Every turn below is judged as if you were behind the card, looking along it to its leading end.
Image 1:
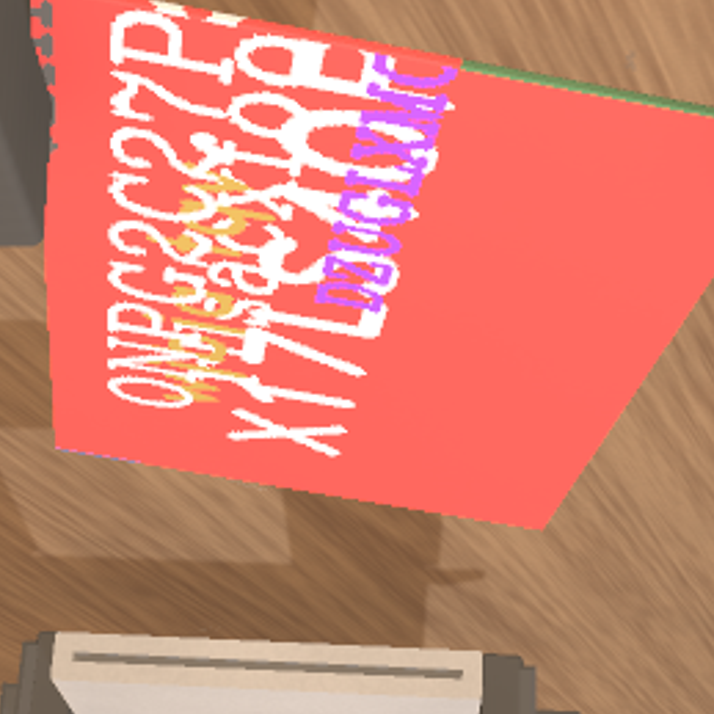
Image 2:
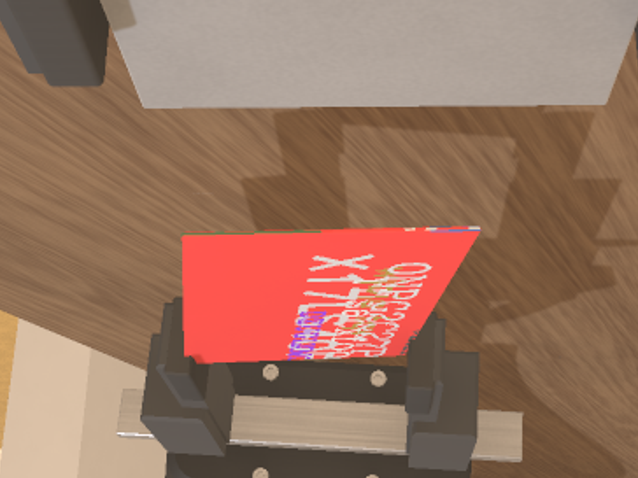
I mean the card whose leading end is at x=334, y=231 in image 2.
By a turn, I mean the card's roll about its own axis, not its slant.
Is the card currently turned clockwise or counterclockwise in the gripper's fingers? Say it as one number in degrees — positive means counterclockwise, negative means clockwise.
-8.0
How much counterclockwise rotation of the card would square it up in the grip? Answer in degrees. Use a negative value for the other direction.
+8.0
